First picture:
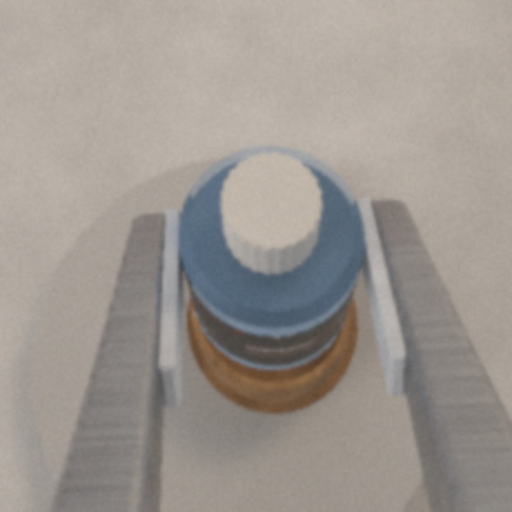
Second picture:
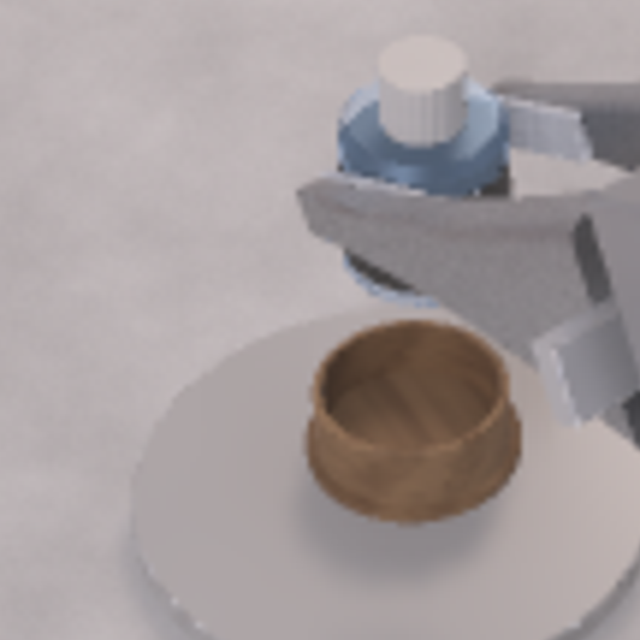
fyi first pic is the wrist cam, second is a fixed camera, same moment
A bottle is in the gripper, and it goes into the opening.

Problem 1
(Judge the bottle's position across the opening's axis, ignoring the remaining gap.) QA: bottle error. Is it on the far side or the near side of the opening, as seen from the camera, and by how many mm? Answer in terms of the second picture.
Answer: Near side, 6.8 mm

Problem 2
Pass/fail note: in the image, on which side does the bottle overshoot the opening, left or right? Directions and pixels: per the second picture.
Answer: Right
